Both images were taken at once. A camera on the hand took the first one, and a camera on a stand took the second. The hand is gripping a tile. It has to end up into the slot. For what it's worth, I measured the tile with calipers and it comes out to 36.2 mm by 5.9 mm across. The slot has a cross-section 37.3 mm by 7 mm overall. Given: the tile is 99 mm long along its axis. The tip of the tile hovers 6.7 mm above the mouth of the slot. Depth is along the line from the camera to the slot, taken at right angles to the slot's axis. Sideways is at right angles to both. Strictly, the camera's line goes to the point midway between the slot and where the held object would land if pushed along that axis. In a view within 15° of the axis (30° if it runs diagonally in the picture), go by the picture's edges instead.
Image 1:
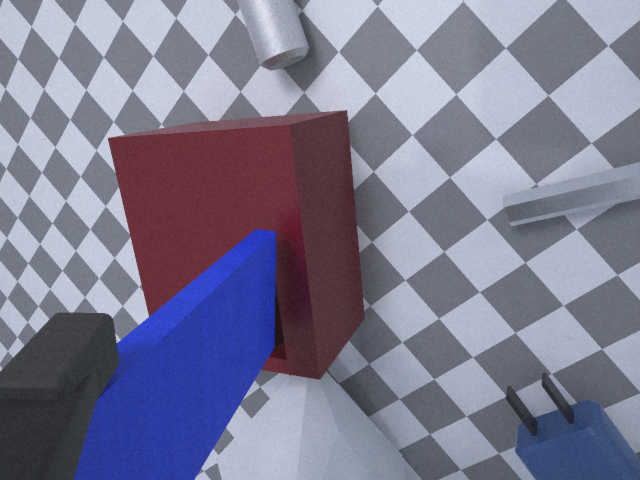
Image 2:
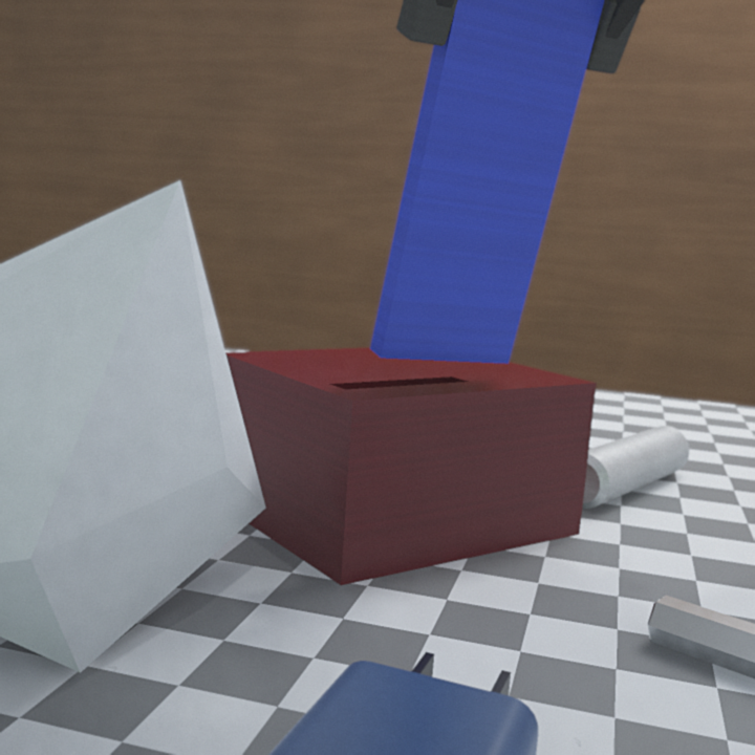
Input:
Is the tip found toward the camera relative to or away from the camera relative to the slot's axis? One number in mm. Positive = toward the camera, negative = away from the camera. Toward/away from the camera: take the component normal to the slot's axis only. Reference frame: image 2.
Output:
-2

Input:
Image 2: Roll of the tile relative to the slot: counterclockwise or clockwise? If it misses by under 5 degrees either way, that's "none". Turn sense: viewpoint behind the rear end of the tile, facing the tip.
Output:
clockwise

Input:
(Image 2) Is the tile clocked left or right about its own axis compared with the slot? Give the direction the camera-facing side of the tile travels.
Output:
left

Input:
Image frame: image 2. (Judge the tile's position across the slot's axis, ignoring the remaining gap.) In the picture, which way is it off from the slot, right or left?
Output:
right

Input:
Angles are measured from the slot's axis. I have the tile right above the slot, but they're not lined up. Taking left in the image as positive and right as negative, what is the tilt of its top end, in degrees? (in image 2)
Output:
-8°

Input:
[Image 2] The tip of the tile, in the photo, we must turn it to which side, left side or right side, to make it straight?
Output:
right

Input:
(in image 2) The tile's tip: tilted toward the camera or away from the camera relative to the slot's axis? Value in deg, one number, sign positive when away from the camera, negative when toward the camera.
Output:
8

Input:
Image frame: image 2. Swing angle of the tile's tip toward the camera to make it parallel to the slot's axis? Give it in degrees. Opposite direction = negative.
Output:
8
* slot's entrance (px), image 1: (269, 305)
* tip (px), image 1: (265, 290)
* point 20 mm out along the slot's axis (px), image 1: (232, 336)
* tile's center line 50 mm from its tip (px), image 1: (182, 392)
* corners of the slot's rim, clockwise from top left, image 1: (250, 247), (270, 248), (286, 359), (267, 356)
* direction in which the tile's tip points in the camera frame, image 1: [0.22, -0.30, 0.93]
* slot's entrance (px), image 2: (401, 382)
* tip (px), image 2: (441, 356)
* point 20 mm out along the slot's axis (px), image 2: (407, 300)
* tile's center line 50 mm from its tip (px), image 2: (490, 149)
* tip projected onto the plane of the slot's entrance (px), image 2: (438, 384)
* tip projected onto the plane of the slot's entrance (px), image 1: (277, 281)

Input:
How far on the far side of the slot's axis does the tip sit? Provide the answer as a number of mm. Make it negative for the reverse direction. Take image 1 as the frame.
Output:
-8

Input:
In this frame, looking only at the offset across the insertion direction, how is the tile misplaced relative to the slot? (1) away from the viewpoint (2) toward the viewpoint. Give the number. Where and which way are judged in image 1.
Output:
2
